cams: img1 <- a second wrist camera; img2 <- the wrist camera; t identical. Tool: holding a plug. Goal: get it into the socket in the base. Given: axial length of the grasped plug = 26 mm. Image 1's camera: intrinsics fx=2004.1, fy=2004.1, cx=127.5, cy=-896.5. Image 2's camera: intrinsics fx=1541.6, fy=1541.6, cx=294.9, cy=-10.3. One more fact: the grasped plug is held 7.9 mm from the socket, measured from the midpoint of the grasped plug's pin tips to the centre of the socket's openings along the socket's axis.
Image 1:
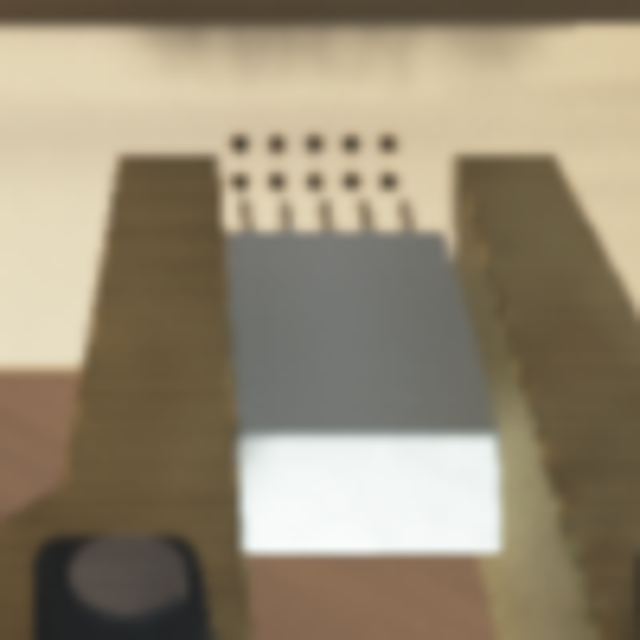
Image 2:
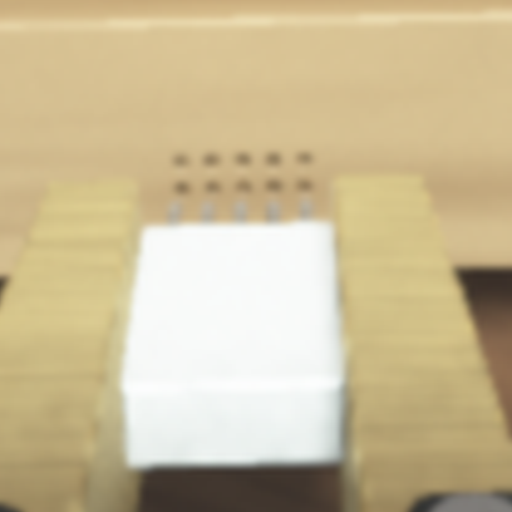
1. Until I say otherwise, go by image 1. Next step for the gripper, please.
It's lined up and straight, so slide it straight in.
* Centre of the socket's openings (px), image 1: x=314, y=162
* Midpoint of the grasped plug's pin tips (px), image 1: x=324, y=226
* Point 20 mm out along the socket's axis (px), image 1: x=342, y=334
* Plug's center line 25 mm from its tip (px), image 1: x=365, y=483
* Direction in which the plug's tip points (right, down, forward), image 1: [0.01, 0.03, 1.00]
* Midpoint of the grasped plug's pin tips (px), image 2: x=241, y=221
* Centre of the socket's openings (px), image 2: x=243, y=175
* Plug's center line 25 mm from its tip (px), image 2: x=234, y=418
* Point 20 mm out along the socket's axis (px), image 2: x=237, y=307
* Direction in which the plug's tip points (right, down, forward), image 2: [-0.02, -0.36, 0.93]
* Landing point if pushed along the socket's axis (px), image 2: x=243, y=173
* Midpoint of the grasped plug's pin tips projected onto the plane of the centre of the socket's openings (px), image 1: x=314, y=164
